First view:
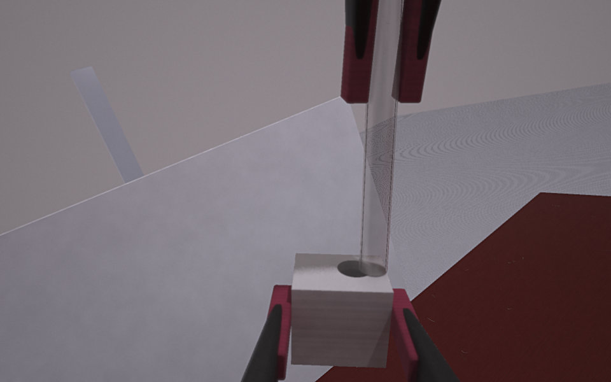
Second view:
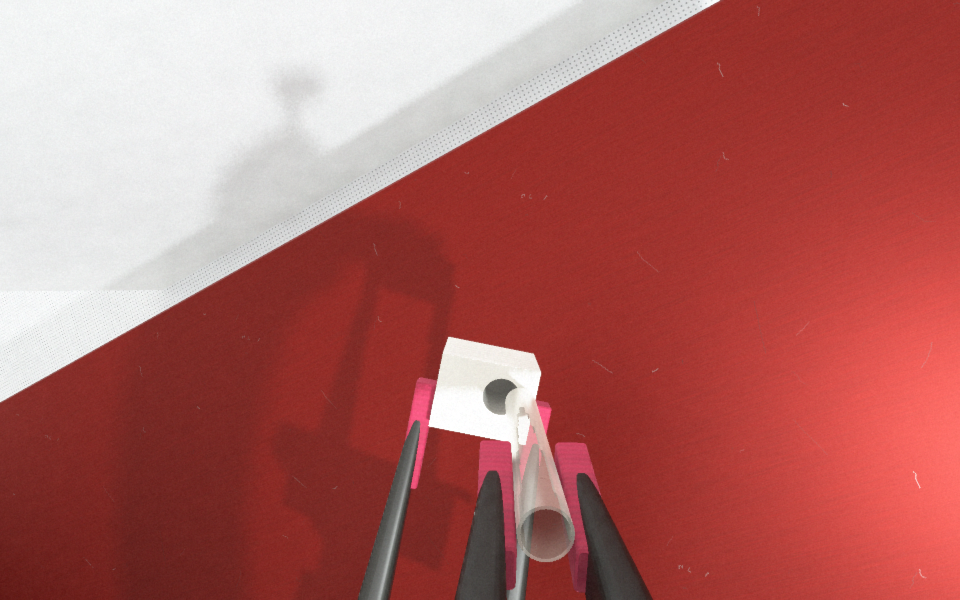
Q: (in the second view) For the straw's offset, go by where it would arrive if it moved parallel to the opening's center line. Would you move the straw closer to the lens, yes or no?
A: Yes

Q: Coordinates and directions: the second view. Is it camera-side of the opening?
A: No.

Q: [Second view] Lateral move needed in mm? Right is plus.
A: -7 mm

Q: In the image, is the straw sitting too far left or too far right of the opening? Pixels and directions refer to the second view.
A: Right

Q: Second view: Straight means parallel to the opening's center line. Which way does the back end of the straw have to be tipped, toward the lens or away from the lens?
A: Away from the lens

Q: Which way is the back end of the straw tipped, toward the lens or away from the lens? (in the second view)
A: Toward the lens

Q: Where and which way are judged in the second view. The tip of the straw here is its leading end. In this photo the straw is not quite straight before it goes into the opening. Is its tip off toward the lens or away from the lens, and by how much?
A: Away from the lens, 3°
